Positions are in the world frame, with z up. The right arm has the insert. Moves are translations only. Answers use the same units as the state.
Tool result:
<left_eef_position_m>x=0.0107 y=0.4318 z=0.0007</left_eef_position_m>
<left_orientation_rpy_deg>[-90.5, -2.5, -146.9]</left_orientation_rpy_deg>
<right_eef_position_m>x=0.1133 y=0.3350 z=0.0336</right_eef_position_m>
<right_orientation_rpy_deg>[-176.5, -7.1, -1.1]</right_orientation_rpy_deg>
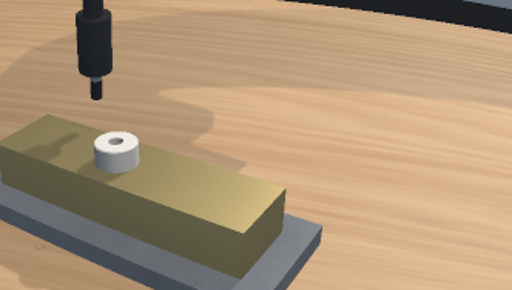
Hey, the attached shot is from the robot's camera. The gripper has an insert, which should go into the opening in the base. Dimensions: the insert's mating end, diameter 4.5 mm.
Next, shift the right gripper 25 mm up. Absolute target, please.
x=0.1133 y=0.3350 z=0.0586
